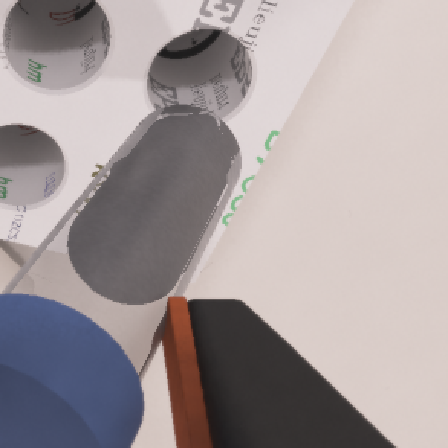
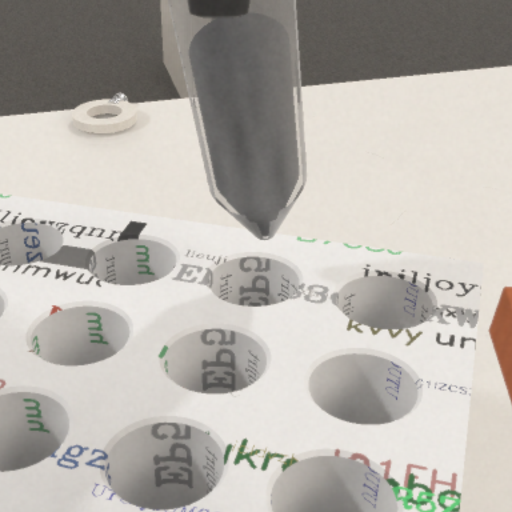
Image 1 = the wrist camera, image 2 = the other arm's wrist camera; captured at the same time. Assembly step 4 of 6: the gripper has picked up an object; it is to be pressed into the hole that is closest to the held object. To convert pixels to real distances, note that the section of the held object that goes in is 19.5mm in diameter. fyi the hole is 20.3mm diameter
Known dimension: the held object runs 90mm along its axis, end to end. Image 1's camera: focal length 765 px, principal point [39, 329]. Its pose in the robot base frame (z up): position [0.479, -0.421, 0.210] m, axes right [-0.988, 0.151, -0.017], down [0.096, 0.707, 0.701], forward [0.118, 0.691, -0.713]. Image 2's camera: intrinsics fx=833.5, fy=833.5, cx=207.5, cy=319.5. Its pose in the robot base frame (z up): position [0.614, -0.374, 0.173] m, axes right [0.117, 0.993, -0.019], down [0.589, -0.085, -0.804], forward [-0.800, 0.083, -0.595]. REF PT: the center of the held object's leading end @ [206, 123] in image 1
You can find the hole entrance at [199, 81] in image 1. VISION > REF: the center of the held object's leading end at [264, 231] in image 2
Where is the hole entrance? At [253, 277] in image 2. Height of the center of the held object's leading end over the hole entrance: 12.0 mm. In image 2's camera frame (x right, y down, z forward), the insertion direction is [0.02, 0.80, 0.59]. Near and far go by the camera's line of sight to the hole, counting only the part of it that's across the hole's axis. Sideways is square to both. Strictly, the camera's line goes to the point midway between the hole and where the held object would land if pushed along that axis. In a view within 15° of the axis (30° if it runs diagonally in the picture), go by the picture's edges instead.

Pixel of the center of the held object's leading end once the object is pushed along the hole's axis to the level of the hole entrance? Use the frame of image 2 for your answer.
[263, 277]

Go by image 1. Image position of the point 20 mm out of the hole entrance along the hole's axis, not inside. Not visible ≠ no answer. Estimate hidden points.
[214, 135]

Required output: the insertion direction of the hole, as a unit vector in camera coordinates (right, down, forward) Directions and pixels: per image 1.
[0.02, -0.70, 0.71]

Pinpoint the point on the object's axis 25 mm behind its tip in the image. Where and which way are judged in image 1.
[171, 179]

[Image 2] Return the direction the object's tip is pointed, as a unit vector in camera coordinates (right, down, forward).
[0.14, 0.52, 0.84]

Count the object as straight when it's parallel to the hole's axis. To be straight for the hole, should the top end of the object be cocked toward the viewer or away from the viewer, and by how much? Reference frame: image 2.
Away from the viewer, 22°

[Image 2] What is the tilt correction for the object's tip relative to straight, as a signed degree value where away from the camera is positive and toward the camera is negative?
-22°

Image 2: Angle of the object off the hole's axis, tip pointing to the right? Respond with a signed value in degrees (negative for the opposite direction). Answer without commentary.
6

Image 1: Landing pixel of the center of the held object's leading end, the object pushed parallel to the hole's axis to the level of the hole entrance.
[198, 92]

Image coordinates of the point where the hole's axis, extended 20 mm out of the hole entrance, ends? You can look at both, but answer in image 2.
[255, 197]

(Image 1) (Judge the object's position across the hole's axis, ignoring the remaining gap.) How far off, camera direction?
2 mm too far from the camera.
